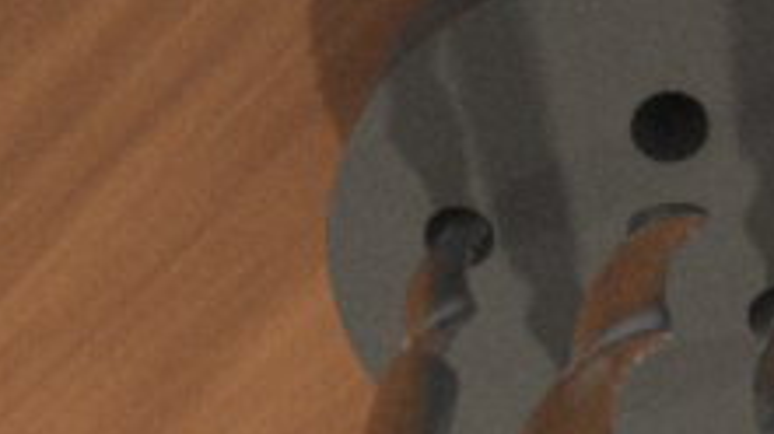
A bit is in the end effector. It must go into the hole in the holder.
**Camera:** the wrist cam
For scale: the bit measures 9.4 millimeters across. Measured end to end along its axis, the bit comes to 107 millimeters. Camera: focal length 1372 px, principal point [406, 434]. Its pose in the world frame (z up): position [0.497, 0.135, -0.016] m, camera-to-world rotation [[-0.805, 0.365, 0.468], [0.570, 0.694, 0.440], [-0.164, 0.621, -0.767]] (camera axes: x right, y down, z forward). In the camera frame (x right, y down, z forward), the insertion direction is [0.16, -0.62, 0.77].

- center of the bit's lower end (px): [667, 220]
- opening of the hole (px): [669, 127]
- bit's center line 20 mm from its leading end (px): [626, 318]
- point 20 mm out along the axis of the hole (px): [666, 207]
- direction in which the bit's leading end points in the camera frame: [0.34, -0.59, 0.73]
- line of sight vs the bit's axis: 31°
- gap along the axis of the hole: 25.4 mm
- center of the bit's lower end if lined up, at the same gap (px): [665, 231]
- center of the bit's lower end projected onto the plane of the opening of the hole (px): [671, 117]
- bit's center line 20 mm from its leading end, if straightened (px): [663, 323]

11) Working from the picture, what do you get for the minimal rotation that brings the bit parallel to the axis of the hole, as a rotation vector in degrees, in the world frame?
[-6, -9, 0]

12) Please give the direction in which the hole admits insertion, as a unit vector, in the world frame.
[0.00, 0.00, -1.00]

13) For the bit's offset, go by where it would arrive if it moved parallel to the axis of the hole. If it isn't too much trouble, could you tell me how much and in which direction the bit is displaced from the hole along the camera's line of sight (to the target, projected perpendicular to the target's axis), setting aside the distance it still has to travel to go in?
1.4 mm toward the camera

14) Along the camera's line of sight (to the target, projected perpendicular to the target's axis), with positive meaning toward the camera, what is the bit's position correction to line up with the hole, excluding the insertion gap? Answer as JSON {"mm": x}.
{"mm": -1.4}

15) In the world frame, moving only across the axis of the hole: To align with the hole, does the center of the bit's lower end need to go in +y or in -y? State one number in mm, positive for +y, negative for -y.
1.1

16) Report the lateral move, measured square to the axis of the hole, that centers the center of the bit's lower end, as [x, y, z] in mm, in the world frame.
[0.8, 1.1, 0.0]

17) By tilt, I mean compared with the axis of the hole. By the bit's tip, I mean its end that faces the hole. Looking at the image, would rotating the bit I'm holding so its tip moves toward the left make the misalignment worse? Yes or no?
No

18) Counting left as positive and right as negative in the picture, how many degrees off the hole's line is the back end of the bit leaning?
10°
